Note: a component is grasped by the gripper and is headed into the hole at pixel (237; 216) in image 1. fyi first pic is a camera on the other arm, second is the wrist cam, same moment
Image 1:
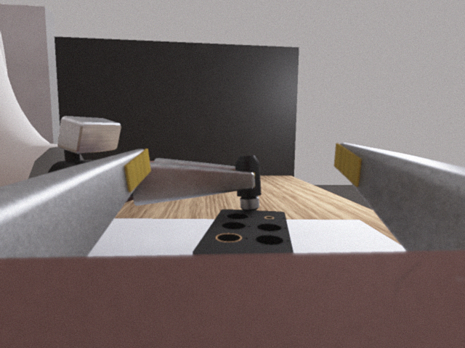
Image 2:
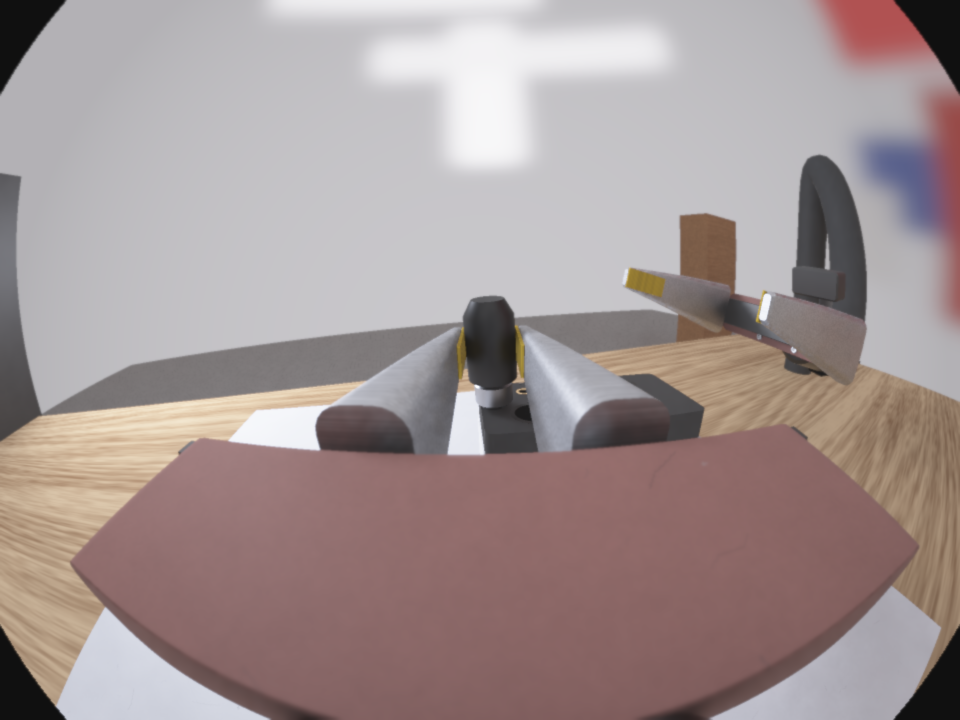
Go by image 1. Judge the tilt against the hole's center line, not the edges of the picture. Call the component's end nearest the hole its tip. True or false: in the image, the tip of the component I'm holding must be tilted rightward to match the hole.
False
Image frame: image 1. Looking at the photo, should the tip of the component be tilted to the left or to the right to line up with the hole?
To the left.
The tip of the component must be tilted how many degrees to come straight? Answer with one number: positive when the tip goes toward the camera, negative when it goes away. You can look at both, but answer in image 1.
-3°
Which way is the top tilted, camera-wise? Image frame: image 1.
Away from the camera.
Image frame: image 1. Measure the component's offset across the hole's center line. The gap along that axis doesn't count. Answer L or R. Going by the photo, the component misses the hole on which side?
R
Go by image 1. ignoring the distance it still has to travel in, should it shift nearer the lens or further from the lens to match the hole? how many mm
nearer the lens, 16.5 mm
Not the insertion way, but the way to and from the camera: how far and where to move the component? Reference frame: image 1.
16.5 mm closer to the camera
